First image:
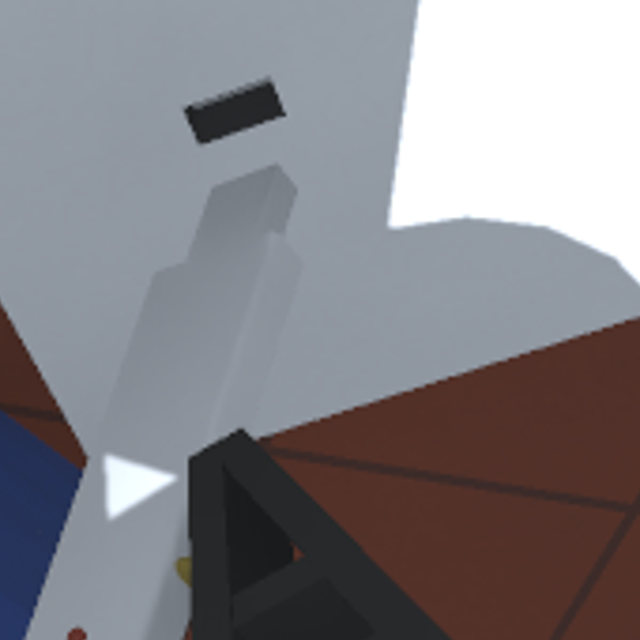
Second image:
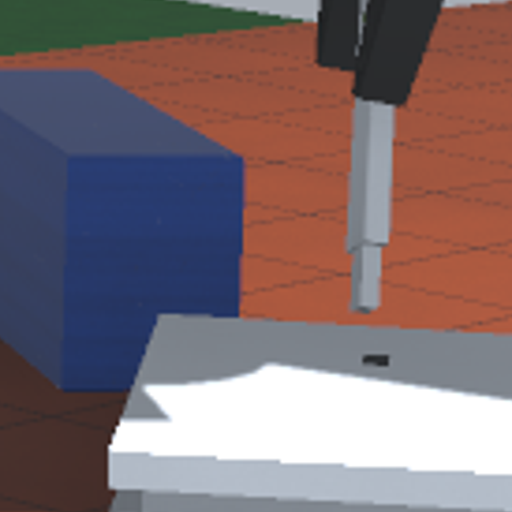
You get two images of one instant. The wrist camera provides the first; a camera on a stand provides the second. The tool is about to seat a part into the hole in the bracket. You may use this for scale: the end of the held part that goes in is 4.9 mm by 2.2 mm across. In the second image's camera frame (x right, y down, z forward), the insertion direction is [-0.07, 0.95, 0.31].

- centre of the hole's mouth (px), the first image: (234,111)
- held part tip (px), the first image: (255,186)
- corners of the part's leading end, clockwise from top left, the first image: (212,186), (278,161), (298,187), (232,211)
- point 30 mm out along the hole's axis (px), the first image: (298,445)
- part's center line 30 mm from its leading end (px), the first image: (119,589)
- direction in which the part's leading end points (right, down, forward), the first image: [0.28, -0.70, 0.65]
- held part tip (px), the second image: (364,310)
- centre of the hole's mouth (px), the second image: (376,360)
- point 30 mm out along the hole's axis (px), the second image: (388,104)
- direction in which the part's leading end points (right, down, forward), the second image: [-0.05, 1.00, -0.04]
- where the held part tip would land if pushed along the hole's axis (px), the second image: (361,359)
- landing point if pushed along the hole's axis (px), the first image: (244,132)
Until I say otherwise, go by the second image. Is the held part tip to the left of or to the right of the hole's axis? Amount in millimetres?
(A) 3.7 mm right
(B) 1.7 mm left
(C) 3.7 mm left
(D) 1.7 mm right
B
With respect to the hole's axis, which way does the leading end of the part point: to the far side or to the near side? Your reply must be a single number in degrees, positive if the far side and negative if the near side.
-20.5
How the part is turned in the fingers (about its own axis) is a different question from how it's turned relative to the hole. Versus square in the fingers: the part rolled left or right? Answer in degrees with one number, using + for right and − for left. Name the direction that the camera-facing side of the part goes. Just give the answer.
-1.0
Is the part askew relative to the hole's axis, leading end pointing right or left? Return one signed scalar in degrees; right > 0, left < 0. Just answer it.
0.0
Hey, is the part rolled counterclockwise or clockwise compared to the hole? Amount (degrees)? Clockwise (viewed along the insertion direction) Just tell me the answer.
counterclockwise, 15.3 degrees
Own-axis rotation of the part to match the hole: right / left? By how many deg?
left, 15.3 degrees
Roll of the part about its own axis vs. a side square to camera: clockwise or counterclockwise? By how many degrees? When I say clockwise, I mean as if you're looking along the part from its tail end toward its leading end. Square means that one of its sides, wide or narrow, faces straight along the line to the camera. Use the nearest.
Hard to tell from this view: probably between 6.0 degrees clockwise and 36.0 degrees counterclockwise. I'd look again from closer, or from another side.
